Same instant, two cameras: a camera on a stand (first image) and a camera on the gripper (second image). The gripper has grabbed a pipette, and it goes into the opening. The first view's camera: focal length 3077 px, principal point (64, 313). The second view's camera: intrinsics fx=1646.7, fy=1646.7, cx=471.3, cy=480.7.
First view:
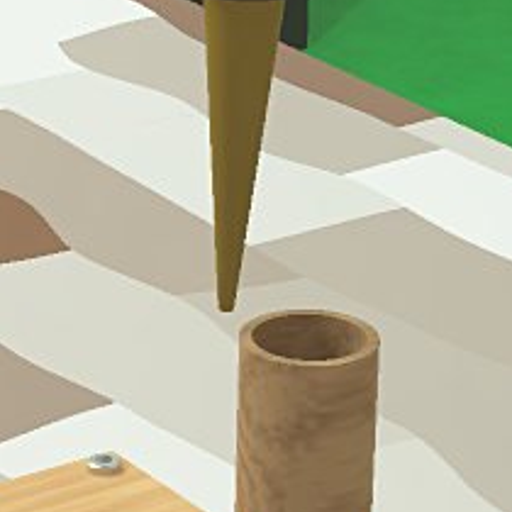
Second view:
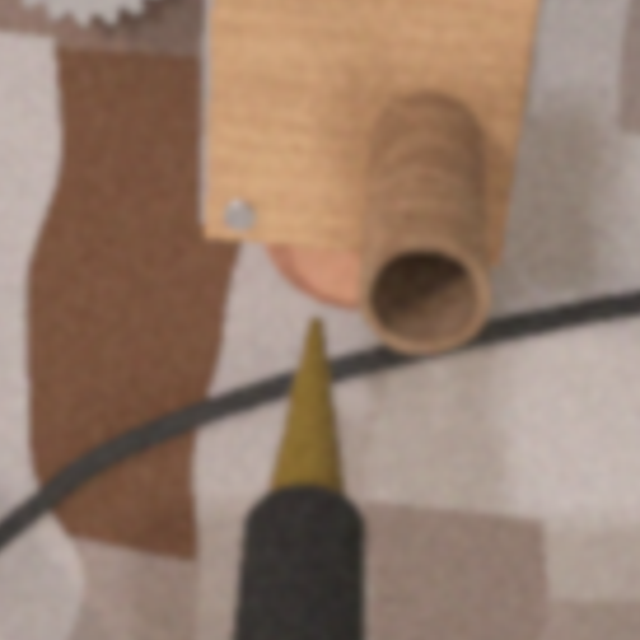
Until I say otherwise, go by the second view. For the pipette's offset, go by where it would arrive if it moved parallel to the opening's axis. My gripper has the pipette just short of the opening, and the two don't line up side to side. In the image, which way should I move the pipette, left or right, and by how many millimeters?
Right, 14.0 mm
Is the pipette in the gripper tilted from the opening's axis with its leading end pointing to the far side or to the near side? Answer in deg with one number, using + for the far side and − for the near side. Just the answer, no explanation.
0
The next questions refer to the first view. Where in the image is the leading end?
(226, 308)
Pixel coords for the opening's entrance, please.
(309, 336)
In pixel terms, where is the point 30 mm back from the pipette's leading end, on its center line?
(239, 79)
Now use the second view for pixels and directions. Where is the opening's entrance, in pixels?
(423, 297)
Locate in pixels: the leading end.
(316, 322)
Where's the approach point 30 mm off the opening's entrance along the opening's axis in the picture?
(421, 427)
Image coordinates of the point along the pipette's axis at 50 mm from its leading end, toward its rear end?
(302, 577)
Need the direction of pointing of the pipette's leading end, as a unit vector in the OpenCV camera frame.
[-0.05, -0.62, 0.79]
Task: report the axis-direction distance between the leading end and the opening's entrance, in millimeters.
7.5 mm
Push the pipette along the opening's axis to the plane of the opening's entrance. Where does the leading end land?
(319, 293)
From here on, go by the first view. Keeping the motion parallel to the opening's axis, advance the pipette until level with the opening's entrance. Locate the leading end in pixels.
(224, 363)
